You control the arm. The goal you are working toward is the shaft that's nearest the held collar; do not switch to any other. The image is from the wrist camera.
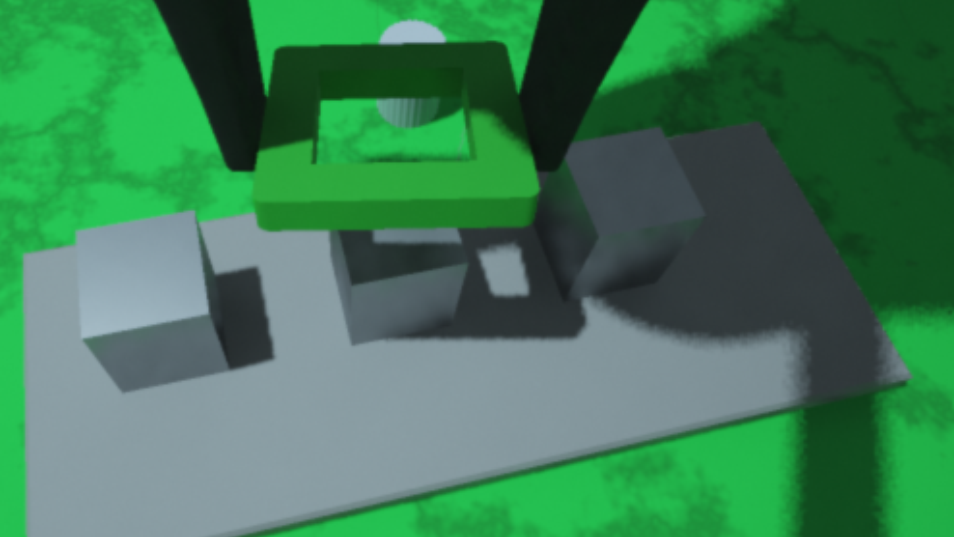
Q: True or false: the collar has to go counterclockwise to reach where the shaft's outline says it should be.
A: True.
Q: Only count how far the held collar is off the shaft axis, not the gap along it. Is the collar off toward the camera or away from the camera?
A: away from the camera
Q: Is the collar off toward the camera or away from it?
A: away
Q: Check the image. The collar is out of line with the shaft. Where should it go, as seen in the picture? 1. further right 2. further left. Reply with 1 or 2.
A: 1
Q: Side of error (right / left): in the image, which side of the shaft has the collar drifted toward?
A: Left
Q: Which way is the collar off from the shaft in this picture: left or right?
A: left
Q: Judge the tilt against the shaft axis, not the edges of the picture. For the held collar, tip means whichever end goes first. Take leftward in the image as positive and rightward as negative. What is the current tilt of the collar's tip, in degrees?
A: -4°
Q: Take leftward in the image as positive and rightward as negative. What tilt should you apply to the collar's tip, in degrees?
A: 4°
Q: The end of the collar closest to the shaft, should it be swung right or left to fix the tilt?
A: It should be swung left.
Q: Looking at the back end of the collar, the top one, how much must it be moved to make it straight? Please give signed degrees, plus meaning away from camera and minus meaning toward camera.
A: -14°
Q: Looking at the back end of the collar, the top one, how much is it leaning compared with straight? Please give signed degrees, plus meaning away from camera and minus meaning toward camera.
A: +14°
